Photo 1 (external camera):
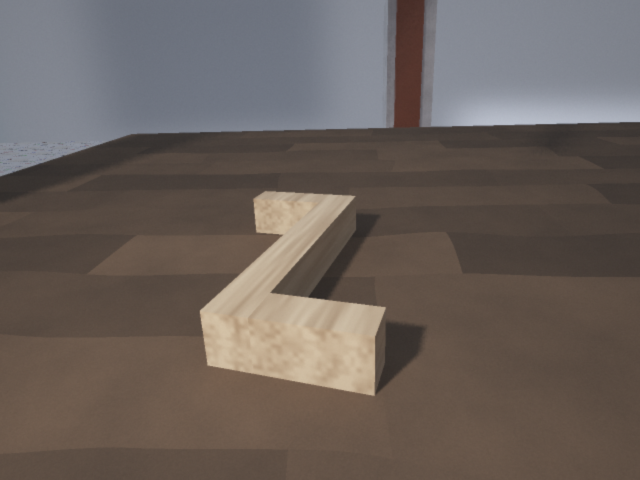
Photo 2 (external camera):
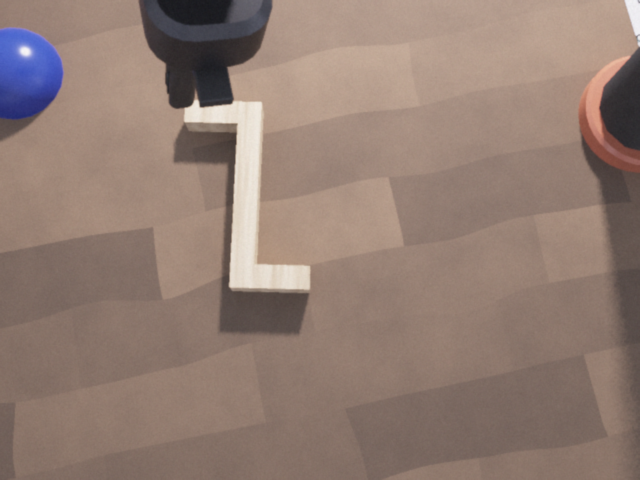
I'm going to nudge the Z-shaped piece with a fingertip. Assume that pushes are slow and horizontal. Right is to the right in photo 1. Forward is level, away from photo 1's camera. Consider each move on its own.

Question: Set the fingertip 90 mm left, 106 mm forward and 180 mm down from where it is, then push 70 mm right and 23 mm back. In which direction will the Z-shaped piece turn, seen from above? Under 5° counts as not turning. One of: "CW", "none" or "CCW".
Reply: CW

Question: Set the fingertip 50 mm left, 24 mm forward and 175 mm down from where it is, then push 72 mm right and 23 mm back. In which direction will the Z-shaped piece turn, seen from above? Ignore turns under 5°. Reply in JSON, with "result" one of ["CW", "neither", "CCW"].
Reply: {"result": "CCW"}

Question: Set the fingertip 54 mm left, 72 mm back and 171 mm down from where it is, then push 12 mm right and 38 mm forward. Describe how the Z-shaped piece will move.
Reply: It slides along with almost no turn.
